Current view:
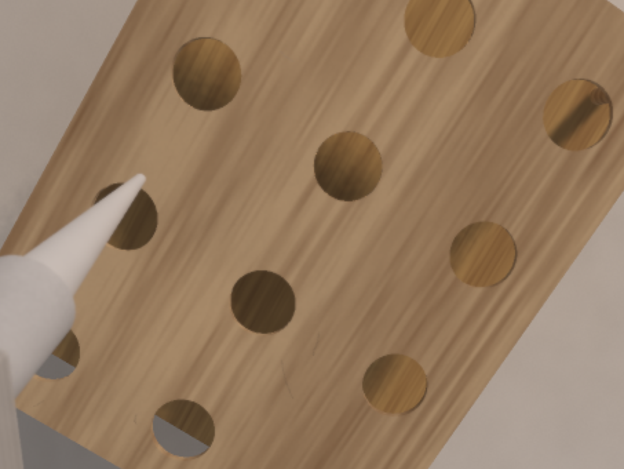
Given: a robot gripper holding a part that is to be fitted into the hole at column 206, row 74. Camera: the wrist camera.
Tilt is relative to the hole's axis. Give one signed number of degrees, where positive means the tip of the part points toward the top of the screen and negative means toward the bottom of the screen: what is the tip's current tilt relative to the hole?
19.2

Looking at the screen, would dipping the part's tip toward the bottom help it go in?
Yes

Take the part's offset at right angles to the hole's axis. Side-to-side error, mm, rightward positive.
-13.3 mm

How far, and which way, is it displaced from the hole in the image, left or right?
13.3 mm left

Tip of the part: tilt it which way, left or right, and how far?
6.8° to the left

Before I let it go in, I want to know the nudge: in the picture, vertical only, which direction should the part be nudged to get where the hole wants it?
Up

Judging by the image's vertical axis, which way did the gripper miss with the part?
Down
